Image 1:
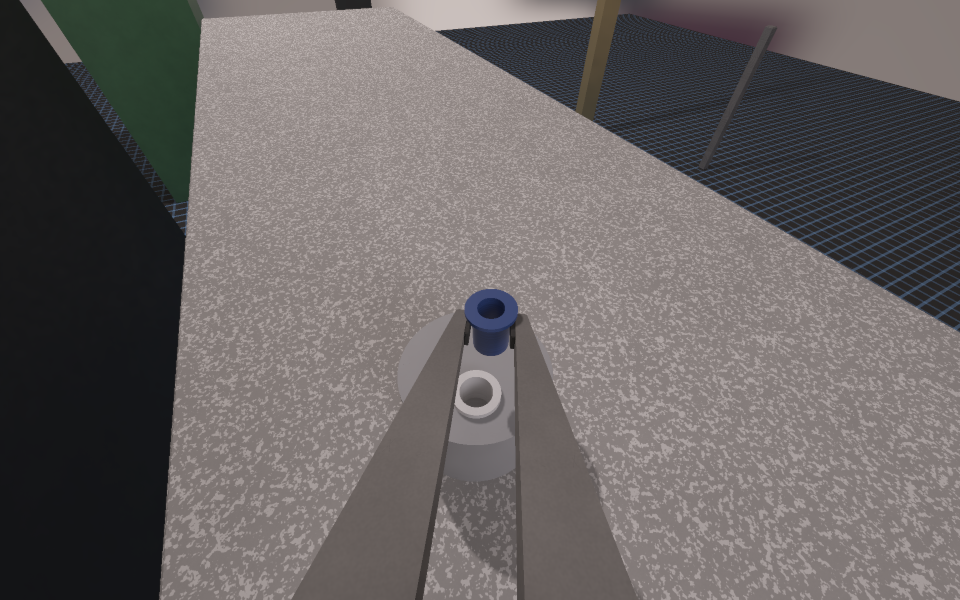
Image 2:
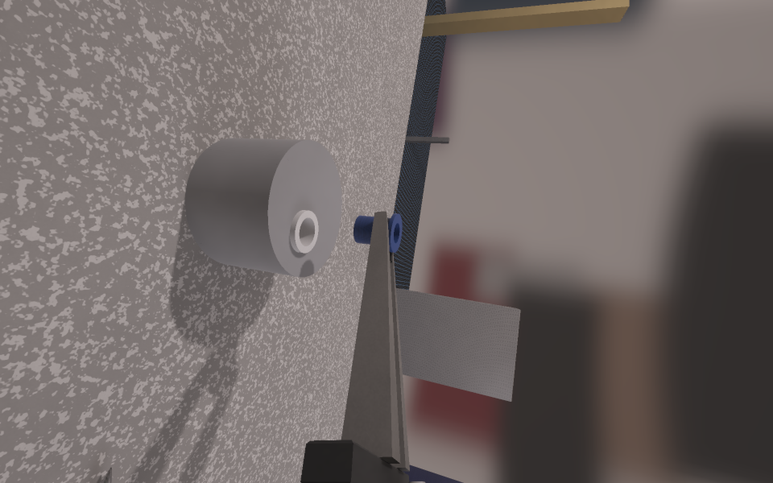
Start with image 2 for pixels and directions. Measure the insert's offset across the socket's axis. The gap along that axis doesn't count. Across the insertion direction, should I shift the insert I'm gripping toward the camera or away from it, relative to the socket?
I should shift it toward the camera.
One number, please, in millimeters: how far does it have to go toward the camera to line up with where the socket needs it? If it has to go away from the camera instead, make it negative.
+11.3 mm
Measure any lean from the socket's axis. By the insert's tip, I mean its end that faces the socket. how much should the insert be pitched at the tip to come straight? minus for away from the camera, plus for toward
+2°
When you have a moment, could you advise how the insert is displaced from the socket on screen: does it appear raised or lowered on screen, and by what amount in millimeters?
Raised, 5.1 mm
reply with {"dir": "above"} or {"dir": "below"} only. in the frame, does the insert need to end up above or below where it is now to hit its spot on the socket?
{"dir": "below"}
